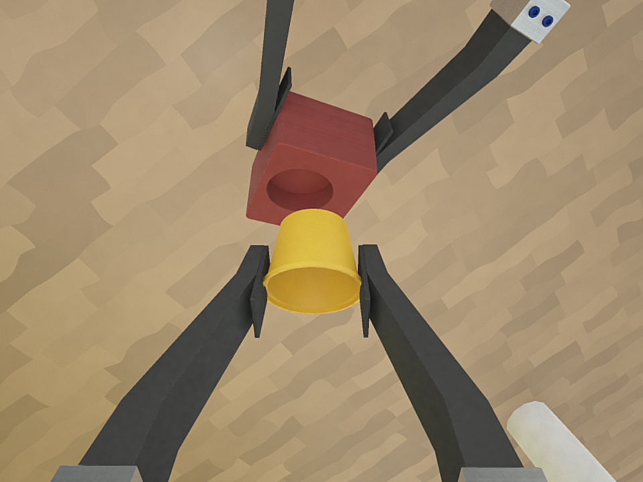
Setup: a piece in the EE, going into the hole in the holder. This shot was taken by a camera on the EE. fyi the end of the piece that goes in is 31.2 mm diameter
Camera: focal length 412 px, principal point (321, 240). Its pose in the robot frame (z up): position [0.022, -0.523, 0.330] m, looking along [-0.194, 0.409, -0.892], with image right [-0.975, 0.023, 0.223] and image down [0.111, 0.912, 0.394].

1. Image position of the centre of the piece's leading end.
(313, 230)
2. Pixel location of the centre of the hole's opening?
(300, 191)
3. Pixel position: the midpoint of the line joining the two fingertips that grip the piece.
(313, 262)
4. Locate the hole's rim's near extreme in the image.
(300, 168)
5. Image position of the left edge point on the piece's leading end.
(279, 229)
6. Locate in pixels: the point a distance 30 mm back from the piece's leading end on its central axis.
(312, 288)
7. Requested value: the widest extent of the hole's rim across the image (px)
67 px
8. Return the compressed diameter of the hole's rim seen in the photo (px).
42 px
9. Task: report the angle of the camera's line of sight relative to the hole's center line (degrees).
50.8 deg
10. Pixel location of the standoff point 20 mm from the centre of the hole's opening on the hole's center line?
(298, 223)
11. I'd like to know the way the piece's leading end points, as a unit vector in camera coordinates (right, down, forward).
[0.00, -0.82, 0.57]
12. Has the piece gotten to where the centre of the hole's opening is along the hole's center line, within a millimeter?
No
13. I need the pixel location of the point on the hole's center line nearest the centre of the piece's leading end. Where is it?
(297, 239)
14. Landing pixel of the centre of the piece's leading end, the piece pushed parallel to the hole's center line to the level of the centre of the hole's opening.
(314, 181)
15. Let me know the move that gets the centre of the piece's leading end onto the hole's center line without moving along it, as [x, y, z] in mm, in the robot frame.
[6.7, 6.7, -6.2]
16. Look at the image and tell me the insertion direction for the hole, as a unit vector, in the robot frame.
[-0.20, -0.55, -0.81]
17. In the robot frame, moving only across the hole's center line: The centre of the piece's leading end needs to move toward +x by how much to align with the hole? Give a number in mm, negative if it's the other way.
6.7
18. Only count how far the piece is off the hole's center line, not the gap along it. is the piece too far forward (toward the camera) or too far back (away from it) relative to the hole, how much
too far forward, 8.6 mm
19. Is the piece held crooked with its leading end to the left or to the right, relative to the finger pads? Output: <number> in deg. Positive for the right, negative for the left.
-0.2
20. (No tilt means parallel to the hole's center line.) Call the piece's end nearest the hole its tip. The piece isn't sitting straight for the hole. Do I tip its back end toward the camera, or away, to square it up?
Away
